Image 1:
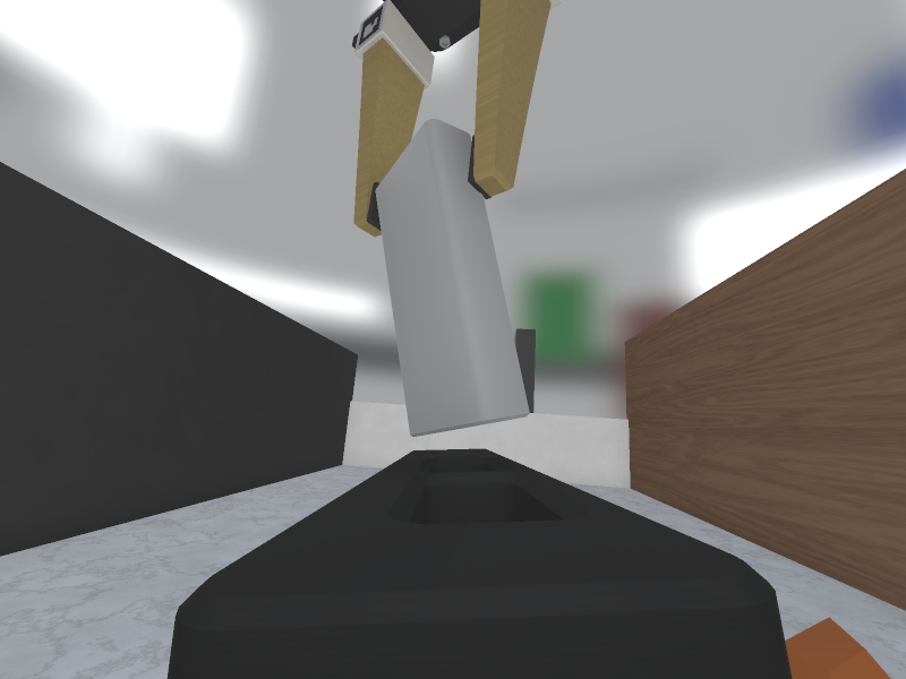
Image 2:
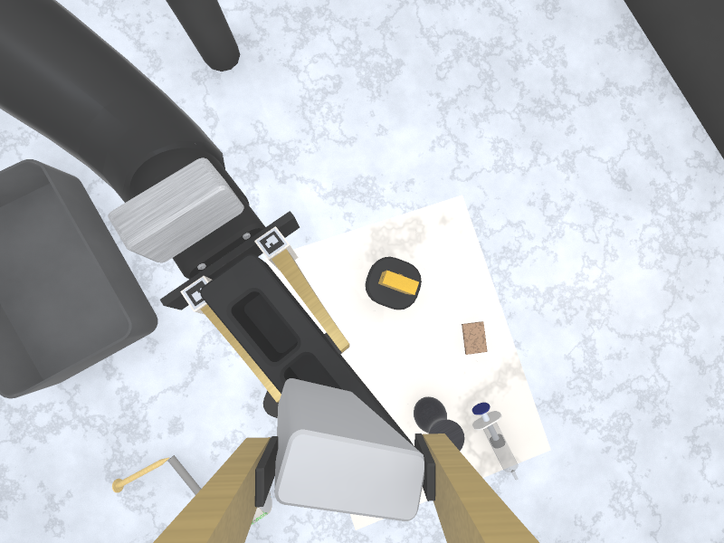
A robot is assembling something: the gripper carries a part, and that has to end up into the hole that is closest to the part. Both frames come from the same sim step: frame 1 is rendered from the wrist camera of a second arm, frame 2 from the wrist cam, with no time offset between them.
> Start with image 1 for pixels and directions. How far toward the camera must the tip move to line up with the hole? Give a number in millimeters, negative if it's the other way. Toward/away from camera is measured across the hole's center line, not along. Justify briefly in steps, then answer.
Image 1: tip at (465, 427), hole at (462, 463)
Image 2: tip at (317, 401), hole at (316, 391)
Let g be the gap along the axis, d the offset away from image 1's camera, and s the offset to the right in image 1
s ≈ 1.0 mm
In image 1 it looks 9.6 mm out along the axis: 1.0 g + 0.08 d = 9.6
In image 2 it looks 5.0 mm out along the axis: 0.28 g + 0.77 d + 0.58 s = 5.0
Solving: g = 9.4 mm, d = 2.3 mm
Answer: 2.3

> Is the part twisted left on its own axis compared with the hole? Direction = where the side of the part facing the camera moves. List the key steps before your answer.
Across its tip, its midline runs from (443, 431) to (485, 424)
Matched to the hole, that would run from (439, 432) to (491, 423)
So it's rolled about 35° right
Answer: no

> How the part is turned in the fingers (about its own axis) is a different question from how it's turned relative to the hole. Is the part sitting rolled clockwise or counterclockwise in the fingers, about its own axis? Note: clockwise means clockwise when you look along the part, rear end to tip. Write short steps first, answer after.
Across its tip, its midline runs from (443, 431) to (485, 424)
Square in the fingers, that would run from (448, 430) to (480, 425)
So it's rolled about 15° clockwise
Answer: clockwise

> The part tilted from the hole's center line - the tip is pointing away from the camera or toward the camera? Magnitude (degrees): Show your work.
If it were straight, the part would be seen about 90° from end-on
It's seen about 90° from end-on
Its rear end leans 90 - 90 = 0°
Answer: 0°

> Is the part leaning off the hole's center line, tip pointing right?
yes
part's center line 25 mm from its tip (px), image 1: (450, 343)
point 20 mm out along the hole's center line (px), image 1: (461, 389)
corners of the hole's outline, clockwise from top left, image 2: (280, 374), (307, 352), (351, 406), (325, 430)
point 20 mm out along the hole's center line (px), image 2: (316, 403)
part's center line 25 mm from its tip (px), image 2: (323, 413)
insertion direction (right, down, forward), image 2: [-0.16, 0.09, 0.98]
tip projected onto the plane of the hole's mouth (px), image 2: (317, 395)
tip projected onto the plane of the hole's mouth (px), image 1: (466, 462)

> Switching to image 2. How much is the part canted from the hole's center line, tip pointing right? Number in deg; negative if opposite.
-7
